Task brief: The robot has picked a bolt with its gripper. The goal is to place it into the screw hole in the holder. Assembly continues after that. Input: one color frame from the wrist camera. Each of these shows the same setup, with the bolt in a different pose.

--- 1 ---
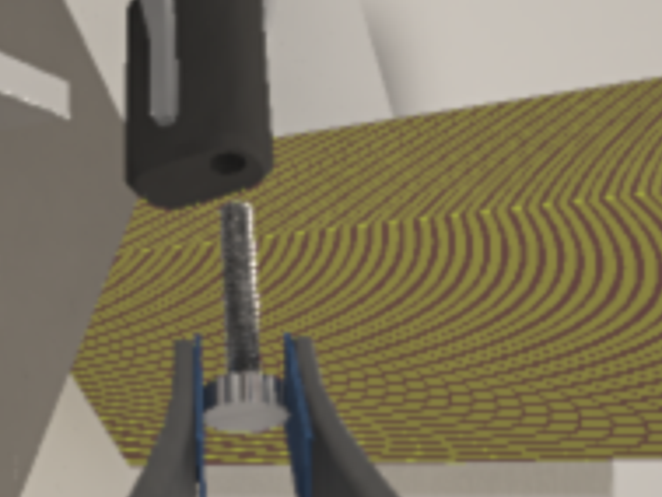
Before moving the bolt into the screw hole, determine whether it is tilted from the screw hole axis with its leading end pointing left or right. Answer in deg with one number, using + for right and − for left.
0
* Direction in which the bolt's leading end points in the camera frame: [0.00, -0.88, 0.48]

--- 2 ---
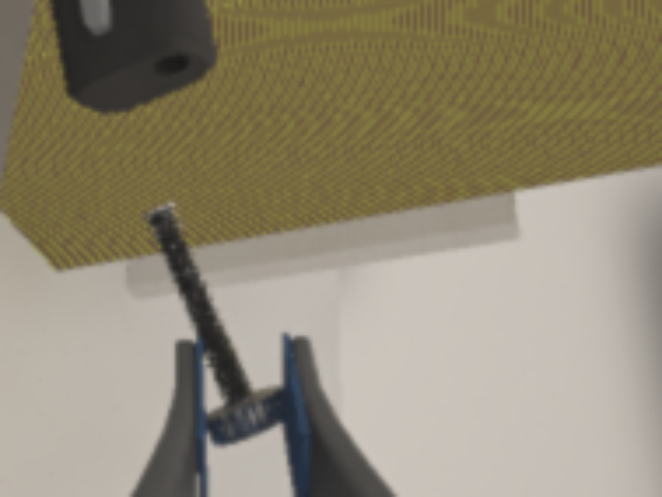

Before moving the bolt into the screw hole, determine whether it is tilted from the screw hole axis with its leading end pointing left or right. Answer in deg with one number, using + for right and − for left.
-12
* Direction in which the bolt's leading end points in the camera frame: [-0.40, -0.92, 0.01]

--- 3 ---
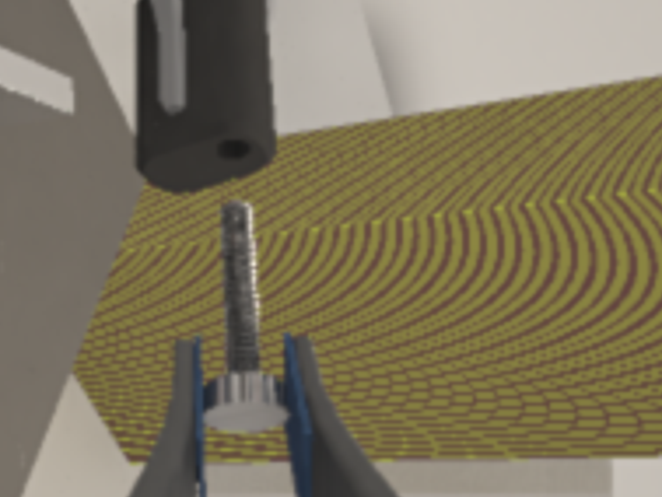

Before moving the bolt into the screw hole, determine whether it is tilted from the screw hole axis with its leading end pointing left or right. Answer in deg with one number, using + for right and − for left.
0
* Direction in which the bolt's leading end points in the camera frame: [0.00, -0.88, 0.48]

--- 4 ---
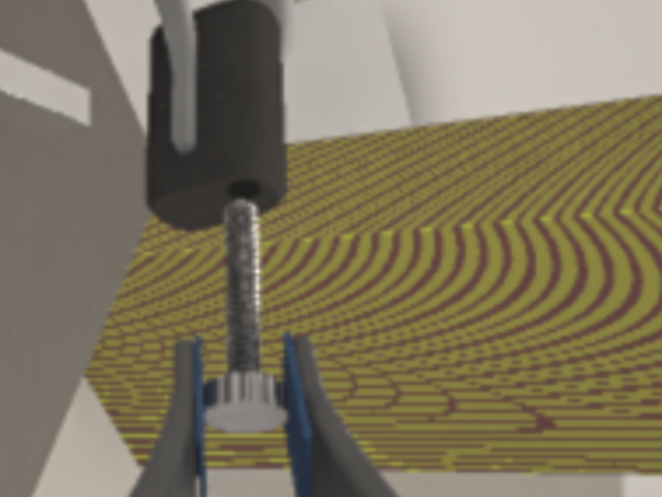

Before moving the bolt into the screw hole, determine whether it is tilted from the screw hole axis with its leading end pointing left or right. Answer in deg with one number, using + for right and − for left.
0
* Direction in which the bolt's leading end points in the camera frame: [0.03, -0.88, 0.48]

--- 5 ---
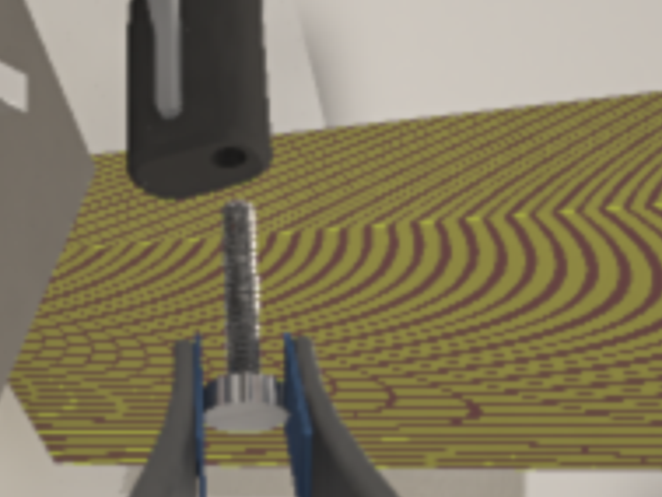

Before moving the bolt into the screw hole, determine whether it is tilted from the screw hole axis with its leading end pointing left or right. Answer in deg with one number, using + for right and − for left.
0
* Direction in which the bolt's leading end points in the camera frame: [0.01, -0.88, 0.47]

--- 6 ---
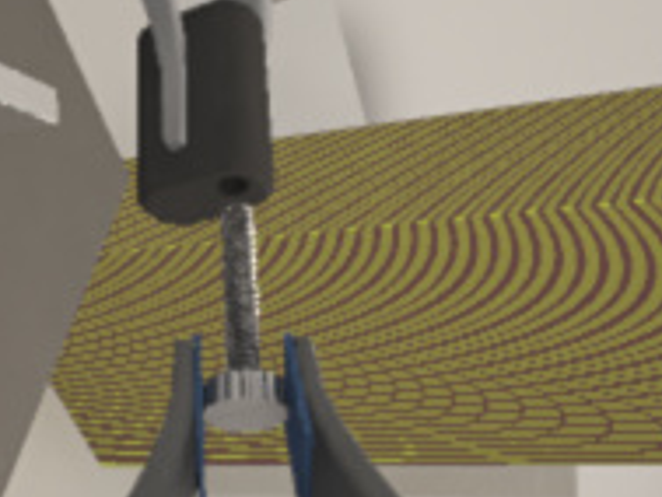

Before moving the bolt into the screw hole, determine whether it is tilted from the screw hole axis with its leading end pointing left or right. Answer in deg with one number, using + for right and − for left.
0
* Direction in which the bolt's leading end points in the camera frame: [0.01, -0.86, 0.51]

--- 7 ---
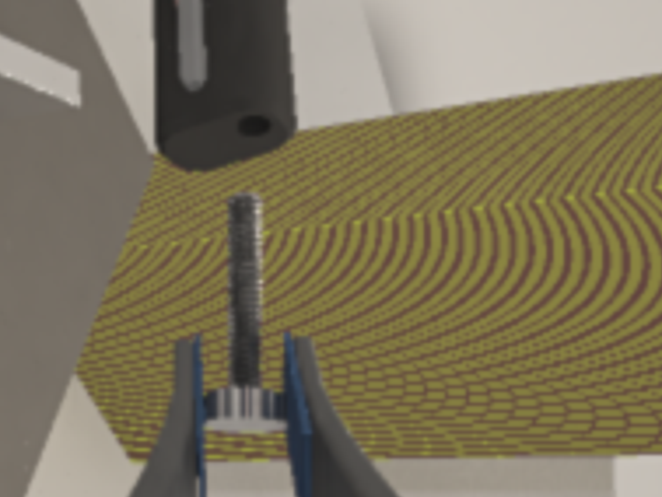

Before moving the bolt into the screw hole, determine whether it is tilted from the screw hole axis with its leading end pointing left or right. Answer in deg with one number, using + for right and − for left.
+3
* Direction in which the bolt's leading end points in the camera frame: [0.03, -0.95, 0.30]

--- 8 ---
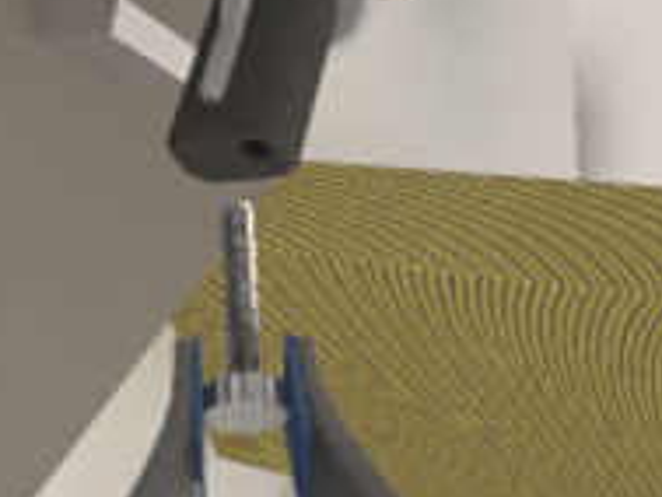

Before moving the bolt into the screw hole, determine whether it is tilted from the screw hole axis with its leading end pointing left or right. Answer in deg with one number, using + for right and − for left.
-16
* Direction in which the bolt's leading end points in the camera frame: [0.00, -0.88, 0.48]
